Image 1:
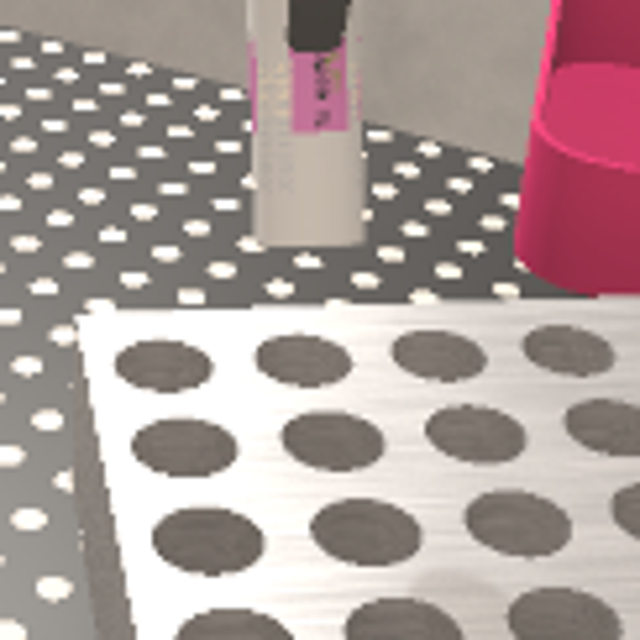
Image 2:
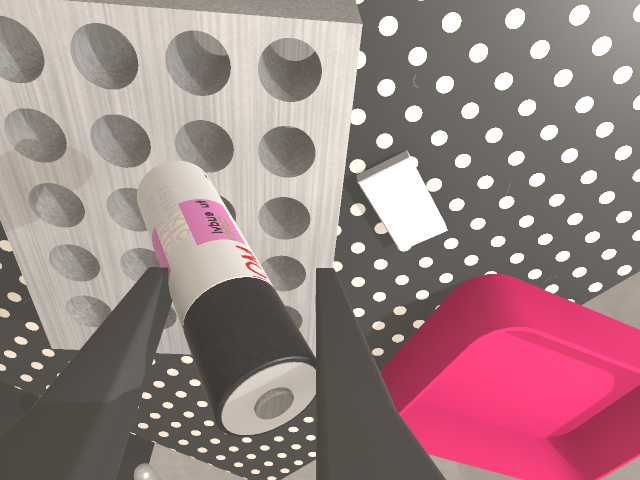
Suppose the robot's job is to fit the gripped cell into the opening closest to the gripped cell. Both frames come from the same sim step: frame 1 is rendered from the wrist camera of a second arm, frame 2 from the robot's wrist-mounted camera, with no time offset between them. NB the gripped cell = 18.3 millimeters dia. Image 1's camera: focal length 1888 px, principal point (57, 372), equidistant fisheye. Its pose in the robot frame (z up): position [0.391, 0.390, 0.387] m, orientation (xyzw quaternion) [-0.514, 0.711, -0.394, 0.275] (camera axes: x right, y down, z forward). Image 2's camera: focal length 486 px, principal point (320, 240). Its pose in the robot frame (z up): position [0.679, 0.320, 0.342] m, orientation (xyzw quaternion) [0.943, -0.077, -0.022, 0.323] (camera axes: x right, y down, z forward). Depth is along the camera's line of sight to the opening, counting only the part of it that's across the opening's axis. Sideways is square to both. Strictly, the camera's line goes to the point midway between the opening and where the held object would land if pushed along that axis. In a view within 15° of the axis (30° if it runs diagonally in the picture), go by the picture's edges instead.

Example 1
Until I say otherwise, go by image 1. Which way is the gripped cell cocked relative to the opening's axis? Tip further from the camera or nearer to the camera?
nearer

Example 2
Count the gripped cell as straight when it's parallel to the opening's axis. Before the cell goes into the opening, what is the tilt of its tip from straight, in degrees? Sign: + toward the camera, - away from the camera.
+25°

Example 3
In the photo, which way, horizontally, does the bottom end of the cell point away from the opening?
Right

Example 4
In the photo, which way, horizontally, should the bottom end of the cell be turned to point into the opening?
Left

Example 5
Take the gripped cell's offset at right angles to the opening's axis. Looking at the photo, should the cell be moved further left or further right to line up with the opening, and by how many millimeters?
Further right, 7.3 mm
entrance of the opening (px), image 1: (333, 440)
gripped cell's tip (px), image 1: (310, 244)
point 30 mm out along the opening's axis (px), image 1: (349, 293)
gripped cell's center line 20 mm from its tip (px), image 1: (306, 123)
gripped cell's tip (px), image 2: (174, 193)
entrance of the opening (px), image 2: (204, 147)
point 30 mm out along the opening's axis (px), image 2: (185, 197)
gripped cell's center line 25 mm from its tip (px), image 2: (202, 251)
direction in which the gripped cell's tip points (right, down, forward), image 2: [-0.44, -0.57, 0.69]
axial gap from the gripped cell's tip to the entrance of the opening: 39.4 mm
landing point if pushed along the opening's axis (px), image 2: (203, 125)
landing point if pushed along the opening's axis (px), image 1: (291, 441)

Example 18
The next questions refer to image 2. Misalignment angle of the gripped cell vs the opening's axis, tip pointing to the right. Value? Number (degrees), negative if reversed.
-23

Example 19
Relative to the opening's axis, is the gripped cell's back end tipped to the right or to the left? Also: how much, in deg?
23° right

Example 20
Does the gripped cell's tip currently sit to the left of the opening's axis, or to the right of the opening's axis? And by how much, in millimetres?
2.8 mm left

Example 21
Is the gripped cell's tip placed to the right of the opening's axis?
no
